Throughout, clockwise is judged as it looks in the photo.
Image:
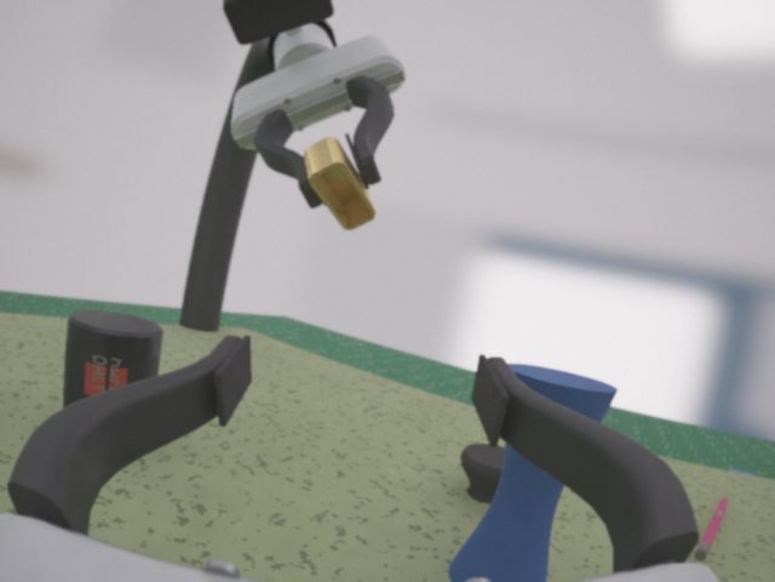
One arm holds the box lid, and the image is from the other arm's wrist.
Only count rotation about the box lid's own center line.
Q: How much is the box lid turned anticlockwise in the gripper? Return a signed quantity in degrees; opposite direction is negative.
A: 7
